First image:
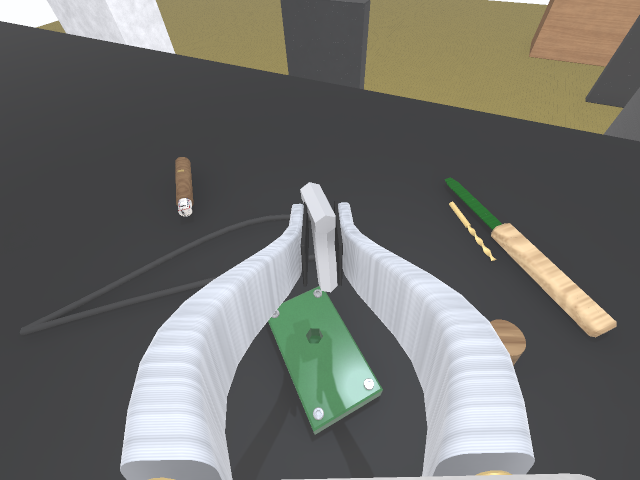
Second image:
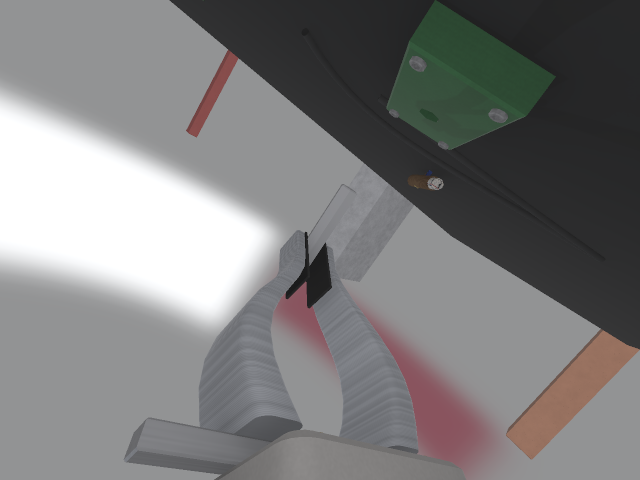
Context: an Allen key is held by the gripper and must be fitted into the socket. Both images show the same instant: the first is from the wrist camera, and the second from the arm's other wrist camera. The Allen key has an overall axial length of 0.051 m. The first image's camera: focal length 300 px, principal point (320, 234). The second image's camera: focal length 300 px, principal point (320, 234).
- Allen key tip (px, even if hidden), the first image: (327, 285)
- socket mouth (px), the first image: (314, 335)
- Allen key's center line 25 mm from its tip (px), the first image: (325, 252)
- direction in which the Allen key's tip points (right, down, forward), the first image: [0.06, 0.68, 0.73]
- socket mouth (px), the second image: (429, 115)
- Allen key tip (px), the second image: (349, 188)
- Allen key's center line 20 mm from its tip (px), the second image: (327, 223)
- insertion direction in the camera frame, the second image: [0.54, -0.82, -0.18]
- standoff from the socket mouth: 44.6 mm
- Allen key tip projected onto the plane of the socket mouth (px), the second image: (405, 103)
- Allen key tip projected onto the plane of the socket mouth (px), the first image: (329, 322)
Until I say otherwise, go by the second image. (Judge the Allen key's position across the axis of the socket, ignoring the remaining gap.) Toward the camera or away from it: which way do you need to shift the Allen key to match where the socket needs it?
Toward
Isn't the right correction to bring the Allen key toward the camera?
Yes
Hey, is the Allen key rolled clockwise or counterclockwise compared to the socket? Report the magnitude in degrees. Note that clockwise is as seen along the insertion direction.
clockwise, 9°
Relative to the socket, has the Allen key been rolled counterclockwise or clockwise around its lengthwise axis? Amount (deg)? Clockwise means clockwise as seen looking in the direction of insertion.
clockwise, 9°
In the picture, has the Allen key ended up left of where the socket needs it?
Yes
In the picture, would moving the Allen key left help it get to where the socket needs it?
No
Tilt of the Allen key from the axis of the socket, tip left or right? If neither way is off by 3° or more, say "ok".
ok
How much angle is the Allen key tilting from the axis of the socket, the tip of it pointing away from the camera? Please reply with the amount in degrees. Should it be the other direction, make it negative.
-4
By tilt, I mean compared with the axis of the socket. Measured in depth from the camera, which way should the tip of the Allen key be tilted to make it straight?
Away from the camera
